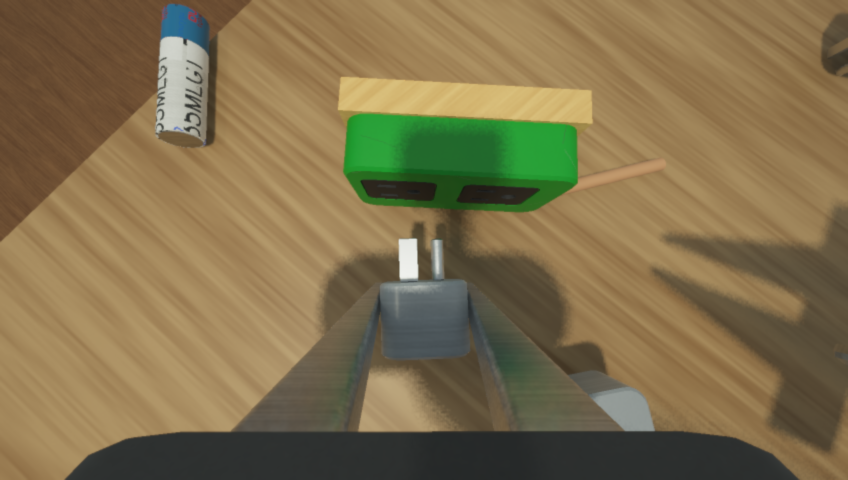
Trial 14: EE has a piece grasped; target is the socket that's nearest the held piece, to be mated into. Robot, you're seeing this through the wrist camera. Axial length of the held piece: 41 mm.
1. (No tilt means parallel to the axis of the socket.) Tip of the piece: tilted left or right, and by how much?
Left by 5°

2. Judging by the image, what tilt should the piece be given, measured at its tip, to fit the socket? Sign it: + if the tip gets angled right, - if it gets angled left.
5°

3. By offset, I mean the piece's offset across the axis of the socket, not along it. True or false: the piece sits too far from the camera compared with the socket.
False

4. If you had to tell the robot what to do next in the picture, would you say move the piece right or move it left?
I'd say move it left.

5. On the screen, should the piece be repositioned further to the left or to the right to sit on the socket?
It should be repositioned further to the left.
